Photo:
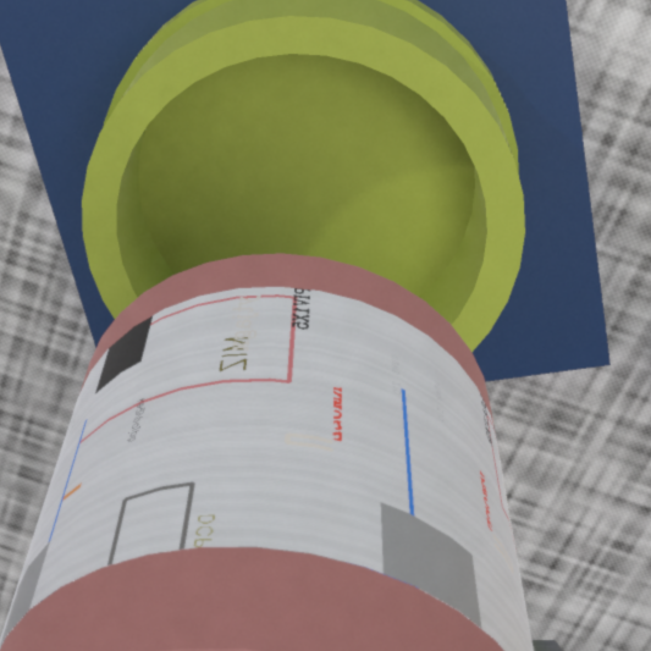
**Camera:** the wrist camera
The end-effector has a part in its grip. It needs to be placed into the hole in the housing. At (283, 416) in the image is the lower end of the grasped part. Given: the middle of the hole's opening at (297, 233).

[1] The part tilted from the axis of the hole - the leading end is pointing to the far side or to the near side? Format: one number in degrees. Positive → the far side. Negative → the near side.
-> -7
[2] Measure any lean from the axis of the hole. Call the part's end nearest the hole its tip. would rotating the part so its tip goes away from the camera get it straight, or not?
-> yes
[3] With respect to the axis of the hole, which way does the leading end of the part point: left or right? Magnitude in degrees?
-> Left, 1°
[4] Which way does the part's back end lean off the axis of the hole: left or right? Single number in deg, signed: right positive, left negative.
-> +1
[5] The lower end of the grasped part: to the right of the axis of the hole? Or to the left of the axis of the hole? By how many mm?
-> Right, 1.2 mm
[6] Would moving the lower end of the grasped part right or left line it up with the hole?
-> Left
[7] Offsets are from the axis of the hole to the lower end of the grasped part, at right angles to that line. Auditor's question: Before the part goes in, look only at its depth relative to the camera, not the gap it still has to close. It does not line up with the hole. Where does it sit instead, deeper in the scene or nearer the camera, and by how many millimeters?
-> Deeper in the scene, 8.3 mm
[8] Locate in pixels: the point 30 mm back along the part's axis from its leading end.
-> (272, 573)
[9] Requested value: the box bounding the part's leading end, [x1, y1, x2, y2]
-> [100, 258, 474, 549]
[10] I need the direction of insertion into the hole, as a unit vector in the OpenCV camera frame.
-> [0.13, -0.40, 0.91]
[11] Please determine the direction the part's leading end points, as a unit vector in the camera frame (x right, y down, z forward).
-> [0.11, -0.50, 0.86]
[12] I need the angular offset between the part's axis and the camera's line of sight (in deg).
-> 41°
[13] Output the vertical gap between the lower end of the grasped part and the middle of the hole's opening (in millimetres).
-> 47.5 mm
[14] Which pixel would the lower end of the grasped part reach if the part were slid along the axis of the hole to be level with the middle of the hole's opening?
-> (299, 274)
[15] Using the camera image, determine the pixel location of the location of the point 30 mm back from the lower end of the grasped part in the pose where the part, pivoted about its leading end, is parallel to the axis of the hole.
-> (268, 551)
